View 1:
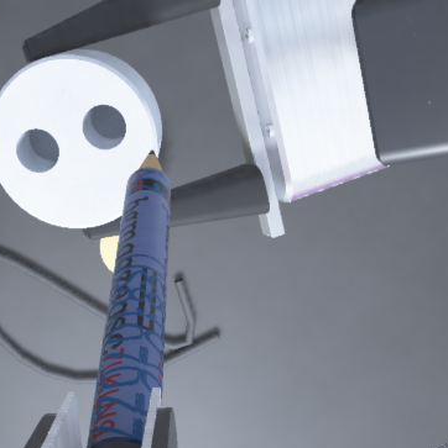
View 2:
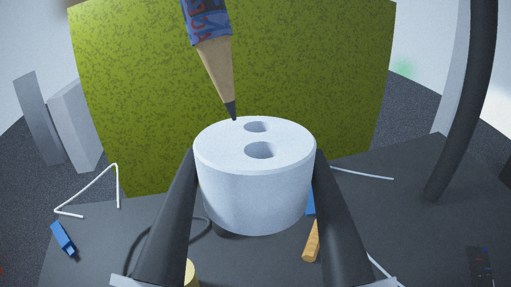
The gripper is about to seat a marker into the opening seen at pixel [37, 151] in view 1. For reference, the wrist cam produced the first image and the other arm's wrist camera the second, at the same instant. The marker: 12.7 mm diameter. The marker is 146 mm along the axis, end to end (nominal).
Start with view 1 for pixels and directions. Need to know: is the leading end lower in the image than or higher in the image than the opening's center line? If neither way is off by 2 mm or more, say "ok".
higher
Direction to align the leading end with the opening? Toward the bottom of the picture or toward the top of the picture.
down
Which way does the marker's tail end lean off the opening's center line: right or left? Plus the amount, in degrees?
right, 1 deg
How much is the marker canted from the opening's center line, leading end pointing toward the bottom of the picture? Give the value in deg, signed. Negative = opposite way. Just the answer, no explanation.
-13
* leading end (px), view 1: [152, 151]
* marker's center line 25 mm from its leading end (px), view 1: [148, 186]
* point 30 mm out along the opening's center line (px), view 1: [18, 168]
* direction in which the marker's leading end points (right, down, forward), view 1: [0.01, -0.60, 0.80]
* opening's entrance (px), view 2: [257, 126]
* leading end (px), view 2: [234, 120]
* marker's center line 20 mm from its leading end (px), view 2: [217, 58]
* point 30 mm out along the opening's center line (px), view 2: [257, 68]
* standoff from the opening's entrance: 19 mm
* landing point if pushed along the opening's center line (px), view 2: [237, 170]
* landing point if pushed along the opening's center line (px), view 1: [155, 141]
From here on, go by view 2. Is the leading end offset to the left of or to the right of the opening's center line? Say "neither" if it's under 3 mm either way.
left
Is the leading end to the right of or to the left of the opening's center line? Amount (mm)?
left, 9 mm
